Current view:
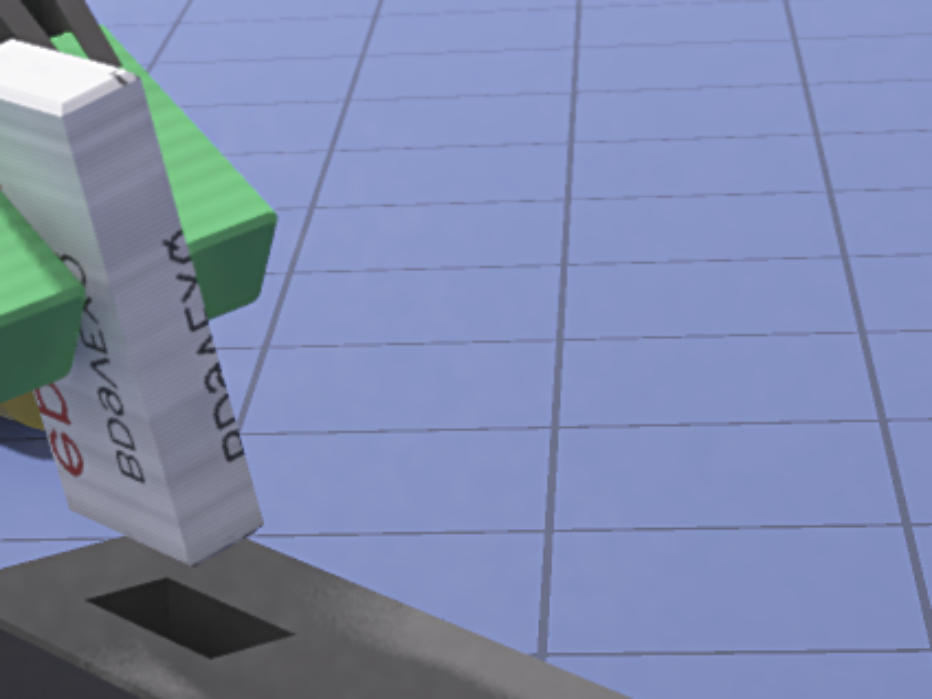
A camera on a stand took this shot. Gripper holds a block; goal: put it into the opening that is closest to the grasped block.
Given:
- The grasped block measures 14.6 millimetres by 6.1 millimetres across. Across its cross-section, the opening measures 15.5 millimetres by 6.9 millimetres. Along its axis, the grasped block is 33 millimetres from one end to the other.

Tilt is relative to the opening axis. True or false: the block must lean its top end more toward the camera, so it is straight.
False
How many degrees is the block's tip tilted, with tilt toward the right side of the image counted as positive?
11°
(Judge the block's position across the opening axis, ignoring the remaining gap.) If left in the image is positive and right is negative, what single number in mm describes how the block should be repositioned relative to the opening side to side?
-1.0 mm
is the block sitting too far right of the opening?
no
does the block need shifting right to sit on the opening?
yes
